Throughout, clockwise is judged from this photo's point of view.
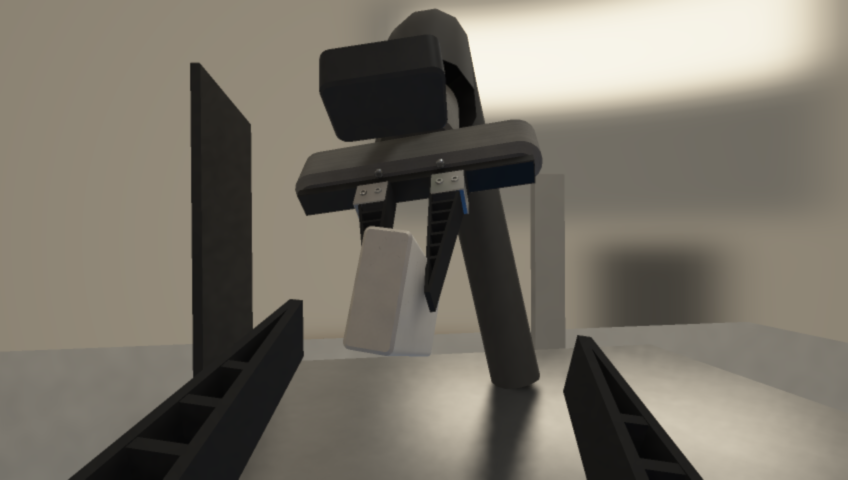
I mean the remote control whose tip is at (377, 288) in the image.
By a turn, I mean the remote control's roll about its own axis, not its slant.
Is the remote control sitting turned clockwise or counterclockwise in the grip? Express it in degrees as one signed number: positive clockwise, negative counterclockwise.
14
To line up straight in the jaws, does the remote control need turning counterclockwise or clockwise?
counterclockwise
